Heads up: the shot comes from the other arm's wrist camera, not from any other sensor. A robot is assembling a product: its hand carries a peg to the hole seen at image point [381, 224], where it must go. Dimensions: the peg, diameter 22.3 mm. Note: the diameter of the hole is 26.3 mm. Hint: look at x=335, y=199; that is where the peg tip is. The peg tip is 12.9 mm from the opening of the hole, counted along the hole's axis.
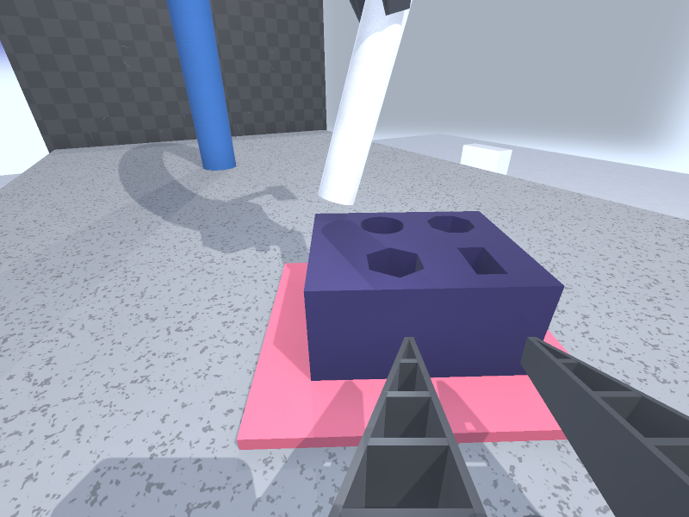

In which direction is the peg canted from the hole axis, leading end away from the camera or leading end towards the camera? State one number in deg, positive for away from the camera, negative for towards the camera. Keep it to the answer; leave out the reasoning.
-8
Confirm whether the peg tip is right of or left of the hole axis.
Left
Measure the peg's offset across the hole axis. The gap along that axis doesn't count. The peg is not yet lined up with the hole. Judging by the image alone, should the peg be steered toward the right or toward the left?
Toward the right
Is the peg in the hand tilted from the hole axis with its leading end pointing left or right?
Left
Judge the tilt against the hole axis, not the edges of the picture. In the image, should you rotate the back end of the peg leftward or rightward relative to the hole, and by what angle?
Leftward, 15°
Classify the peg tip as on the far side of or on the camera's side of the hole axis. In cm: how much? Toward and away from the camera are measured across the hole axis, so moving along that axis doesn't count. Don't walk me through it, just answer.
Far side, 0.84 cm
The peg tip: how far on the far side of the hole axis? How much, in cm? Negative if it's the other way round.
+0.84
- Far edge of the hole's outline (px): x=380, y=216
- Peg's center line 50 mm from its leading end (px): x=359, y=111
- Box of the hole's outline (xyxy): [360, 216, 404, 233]
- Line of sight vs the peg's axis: 79 deg
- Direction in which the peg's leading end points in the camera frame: [-0.27, 0.90, 0.35]
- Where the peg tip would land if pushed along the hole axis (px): x=336, y=219
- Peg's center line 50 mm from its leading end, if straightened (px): x=334, y=107
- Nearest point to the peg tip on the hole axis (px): x=383, y=204
